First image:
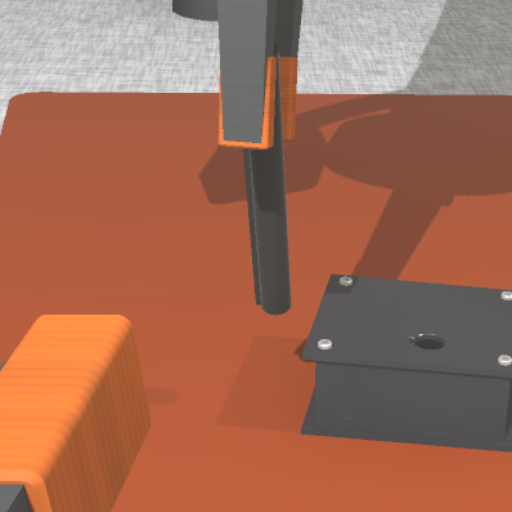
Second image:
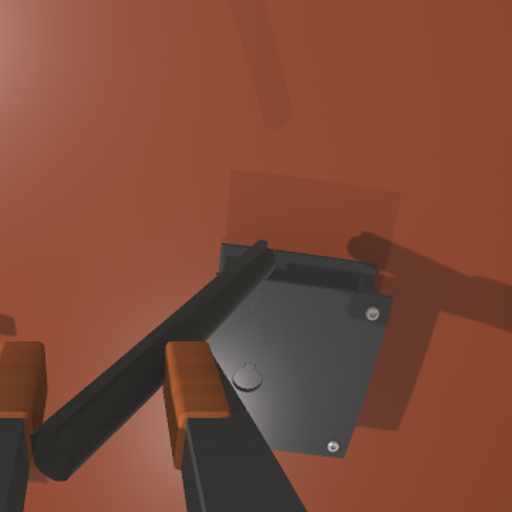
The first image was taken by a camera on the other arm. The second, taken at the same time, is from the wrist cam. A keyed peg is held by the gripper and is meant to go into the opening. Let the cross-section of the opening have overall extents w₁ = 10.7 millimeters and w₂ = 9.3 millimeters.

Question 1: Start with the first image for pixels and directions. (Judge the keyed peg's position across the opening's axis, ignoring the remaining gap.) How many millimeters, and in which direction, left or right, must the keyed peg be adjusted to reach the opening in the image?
44.1 mm, right
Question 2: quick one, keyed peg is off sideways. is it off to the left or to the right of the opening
to the left
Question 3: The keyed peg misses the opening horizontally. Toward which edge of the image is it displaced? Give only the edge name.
left
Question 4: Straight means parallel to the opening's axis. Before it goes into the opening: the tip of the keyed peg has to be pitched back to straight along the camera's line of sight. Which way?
Toward the lens
